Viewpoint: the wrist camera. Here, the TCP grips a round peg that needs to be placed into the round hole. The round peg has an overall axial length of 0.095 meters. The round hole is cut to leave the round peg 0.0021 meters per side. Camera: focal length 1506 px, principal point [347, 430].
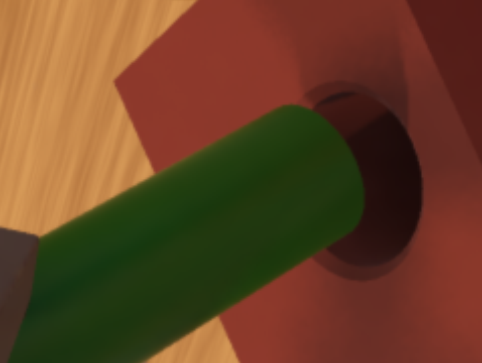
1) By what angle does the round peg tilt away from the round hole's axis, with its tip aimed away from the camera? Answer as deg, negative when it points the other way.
-7
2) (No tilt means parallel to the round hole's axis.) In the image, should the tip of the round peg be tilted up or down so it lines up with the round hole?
down
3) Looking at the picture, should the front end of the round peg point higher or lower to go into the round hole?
lower
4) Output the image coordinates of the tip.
[311, 172]
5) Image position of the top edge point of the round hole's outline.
[328, 94]
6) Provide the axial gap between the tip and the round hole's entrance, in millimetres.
7.2 mm
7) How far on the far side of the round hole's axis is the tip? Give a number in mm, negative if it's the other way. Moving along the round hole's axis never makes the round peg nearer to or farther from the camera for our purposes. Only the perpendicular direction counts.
-2.4
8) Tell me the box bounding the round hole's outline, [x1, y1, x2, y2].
[285, 93, 414, 269]
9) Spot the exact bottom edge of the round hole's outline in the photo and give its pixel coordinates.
[366, 268]
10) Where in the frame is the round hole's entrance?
[347, 182]
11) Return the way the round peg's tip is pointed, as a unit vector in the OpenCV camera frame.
[0.68, -0.50, 0.54]
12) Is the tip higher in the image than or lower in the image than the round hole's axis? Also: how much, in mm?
higher, 1.8 mm
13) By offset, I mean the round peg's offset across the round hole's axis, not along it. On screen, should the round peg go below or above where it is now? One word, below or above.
below
